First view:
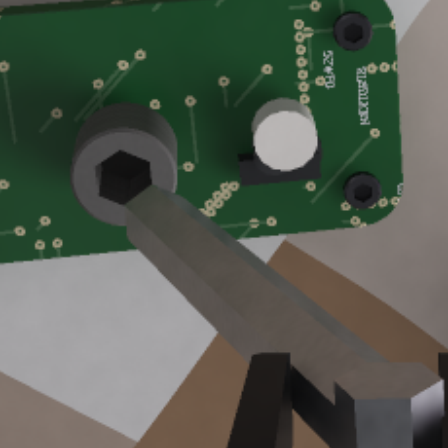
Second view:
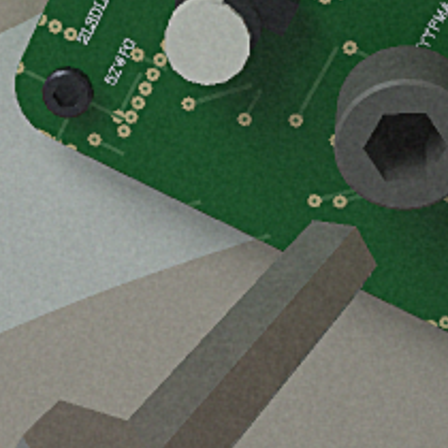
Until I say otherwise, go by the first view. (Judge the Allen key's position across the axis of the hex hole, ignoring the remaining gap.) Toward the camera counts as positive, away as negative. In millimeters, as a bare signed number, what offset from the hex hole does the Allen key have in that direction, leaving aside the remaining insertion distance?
4

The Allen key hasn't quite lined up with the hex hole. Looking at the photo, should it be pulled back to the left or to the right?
It should be pulled back to the left.

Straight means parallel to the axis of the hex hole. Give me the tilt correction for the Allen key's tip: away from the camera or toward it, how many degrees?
Toward the camera, 11°

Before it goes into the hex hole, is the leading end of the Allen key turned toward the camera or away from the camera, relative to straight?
away

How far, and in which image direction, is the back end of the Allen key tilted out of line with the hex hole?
14° to the right
